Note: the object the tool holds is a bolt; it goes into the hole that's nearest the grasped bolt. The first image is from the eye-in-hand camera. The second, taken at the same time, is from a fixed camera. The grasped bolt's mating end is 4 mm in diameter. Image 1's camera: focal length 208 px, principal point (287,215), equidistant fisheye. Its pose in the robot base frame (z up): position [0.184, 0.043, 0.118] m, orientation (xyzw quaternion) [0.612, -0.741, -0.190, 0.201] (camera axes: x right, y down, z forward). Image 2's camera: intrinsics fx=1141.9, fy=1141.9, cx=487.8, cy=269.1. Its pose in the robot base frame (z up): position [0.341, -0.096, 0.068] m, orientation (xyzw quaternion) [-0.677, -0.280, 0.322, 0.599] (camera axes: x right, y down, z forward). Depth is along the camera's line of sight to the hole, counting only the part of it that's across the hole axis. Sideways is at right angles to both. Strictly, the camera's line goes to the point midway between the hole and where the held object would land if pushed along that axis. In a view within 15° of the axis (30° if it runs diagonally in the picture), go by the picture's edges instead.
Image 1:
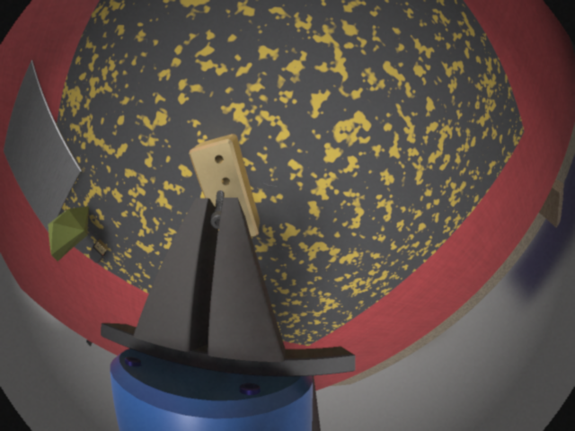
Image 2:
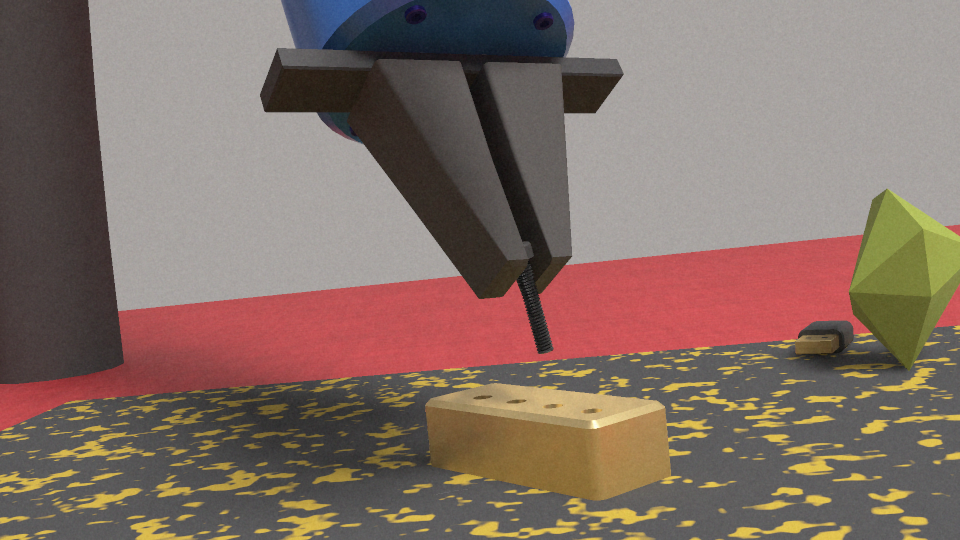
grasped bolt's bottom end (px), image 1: (220,193)
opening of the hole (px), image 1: (225,181)
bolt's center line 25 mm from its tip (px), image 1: (219,222)
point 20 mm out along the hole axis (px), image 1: (217,198)
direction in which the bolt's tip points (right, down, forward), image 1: [-0.26, -0.51, 0.82]
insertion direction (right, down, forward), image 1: [-0.07, -0.53, 0.85]
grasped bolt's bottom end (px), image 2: (545,351)
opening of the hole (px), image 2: (552,406)
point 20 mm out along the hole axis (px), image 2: (544,319)
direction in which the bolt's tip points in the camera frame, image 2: [0.26, 0.95, 0.17]
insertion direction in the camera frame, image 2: [0.10, 0.99, 0.07]
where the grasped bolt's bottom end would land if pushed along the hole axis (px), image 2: (551,405)
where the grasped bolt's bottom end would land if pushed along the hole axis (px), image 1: (225,183)
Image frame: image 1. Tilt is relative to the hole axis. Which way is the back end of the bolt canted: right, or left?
It's canted right.
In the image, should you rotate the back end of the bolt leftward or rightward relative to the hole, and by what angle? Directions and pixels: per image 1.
Leftward, 9°
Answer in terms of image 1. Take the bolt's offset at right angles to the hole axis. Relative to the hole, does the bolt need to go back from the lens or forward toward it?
Forward toward the lens, 1 mm.
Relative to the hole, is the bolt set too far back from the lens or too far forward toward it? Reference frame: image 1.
Too far back from the lens, 1 mm.
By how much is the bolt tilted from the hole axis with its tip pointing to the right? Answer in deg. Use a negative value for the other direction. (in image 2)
9
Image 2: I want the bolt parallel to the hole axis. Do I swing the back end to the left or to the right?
right
